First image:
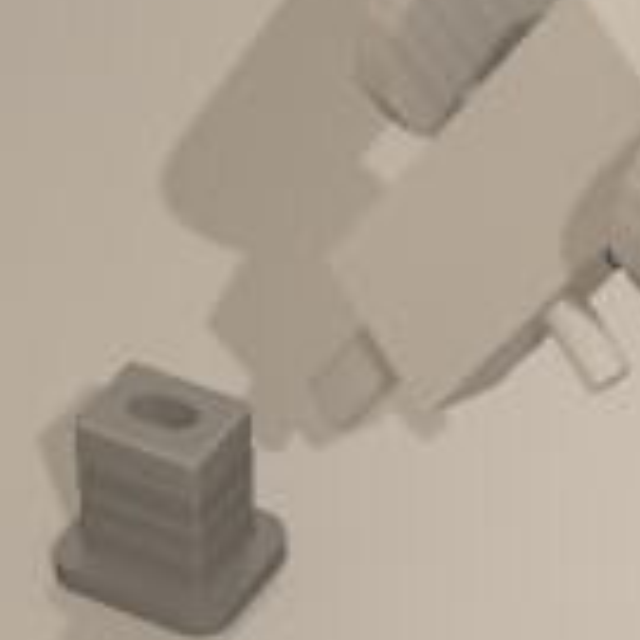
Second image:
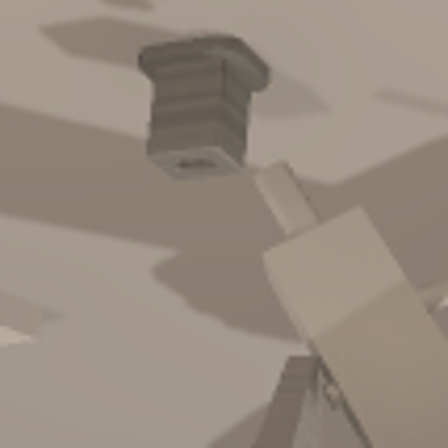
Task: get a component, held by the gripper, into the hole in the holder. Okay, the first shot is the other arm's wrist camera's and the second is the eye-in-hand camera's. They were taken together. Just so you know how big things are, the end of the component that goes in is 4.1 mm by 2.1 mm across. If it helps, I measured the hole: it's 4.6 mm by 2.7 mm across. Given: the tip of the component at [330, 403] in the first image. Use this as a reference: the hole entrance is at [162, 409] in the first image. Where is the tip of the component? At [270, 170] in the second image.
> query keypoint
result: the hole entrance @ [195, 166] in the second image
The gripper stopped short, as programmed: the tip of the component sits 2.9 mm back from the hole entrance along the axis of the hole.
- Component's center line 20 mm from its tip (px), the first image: [490, 240]
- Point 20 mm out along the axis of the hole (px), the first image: [148, 151]
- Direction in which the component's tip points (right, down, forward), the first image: [-0.42, 0.45, 0.78]
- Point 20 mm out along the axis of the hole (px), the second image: [178, 339]
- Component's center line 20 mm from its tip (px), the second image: [357, 315]
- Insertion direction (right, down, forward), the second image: [0.03, -0.91, 0.41]
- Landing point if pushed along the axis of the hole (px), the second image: [272, 146]
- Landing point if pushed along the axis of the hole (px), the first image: [331, 439]
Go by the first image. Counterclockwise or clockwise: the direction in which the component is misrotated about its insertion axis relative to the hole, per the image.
clockwise
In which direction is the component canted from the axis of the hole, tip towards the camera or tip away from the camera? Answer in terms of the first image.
Away
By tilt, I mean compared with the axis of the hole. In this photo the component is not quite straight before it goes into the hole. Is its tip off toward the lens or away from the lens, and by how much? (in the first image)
Away from the lens, 20°
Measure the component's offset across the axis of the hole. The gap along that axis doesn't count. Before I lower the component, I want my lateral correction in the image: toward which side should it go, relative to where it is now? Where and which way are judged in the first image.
The left.
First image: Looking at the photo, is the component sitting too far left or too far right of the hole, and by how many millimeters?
Too far right, 10.4 mm
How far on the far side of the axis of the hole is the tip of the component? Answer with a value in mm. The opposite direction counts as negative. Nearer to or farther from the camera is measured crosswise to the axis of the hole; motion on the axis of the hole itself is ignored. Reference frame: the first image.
-3.4
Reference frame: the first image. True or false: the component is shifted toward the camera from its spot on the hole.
True
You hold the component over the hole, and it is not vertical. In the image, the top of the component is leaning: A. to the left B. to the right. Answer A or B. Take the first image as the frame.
B
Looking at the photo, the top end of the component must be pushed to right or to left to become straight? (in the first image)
left
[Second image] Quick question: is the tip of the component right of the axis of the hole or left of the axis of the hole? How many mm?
8.2 mm right
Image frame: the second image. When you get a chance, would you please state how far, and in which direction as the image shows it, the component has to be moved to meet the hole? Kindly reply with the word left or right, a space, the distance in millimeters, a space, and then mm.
left 8.2 mm
